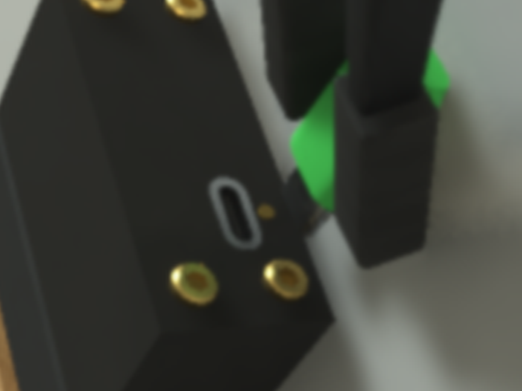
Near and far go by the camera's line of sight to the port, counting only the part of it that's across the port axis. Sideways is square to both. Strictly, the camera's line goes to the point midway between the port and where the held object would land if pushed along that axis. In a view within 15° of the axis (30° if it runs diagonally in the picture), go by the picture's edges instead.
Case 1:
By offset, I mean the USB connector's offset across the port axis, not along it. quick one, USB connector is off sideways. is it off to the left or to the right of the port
to the right
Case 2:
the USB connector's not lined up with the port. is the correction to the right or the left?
to the left
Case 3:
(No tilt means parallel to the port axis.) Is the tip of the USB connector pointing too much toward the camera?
Yes
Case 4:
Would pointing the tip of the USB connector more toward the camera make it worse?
Yes
